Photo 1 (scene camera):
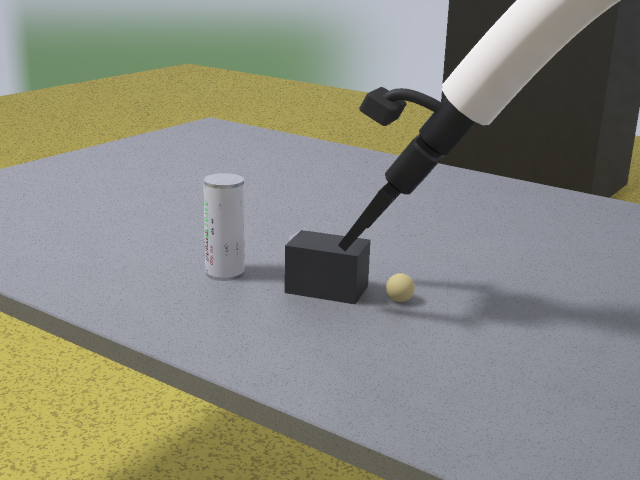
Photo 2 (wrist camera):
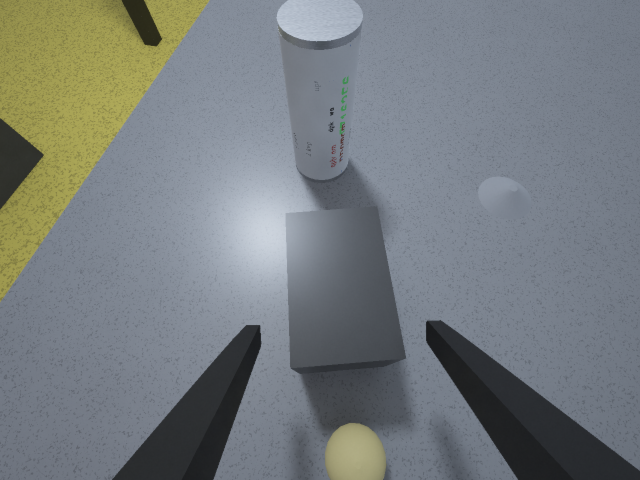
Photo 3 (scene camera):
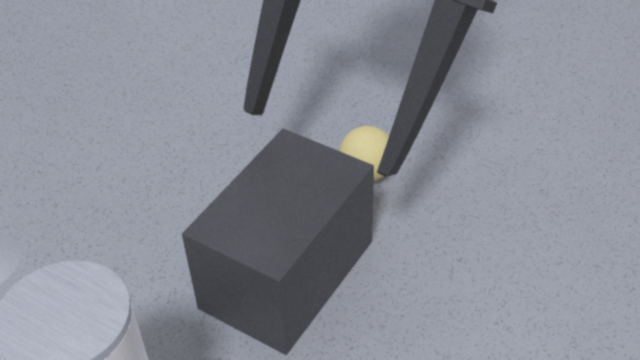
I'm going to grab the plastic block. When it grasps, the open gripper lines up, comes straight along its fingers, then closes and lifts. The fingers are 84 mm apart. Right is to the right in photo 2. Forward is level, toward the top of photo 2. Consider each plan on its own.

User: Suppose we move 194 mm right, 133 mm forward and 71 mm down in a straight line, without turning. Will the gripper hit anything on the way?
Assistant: Yes.

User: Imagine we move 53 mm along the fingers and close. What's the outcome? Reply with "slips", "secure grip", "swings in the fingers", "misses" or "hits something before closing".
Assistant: secure grip

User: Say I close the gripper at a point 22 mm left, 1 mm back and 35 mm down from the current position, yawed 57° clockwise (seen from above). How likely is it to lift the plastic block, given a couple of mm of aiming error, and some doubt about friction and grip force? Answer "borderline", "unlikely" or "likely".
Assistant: unlikely

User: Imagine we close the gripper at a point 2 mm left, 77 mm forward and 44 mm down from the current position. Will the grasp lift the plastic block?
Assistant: Yes

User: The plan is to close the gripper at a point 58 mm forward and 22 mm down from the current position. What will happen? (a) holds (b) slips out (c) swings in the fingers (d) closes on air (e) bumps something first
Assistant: a

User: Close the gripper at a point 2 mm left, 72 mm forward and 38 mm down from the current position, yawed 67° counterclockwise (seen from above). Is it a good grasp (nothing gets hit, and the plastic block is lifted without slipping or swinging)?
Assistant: No.

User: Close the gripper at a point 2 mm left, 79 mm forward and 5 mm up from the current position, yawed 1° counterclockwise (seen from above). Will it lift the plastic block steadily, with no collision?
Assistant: No

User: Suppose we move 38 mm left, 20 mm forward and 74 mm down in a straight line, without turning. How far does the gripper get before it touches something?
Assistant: About 21 mm

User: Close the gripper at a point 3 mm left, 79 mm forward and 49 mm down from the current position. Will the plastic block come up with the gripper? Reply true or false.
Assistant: true

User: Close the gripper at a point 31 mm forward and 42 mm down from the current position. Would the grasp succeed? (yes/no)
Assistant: yes

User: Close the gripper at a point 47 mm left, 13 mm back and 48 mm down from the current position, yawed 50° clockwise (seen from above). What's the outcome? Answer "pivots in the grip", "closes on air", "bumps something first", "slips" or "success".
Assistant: closes on air

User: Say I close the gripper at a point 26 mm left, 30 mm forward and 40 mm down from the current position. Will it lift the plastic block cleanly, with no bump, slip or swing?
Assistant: No.

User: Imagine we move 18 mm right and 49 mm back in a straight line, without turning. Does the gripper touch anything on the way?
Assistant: No

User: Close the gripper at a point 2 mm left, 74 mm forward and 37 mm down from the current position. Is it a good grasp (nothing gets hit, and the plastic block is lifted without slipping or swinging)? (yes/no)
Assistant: yes

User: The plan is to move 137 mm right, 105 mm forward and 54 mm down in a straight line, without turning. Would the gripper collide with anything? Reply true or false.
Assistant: true
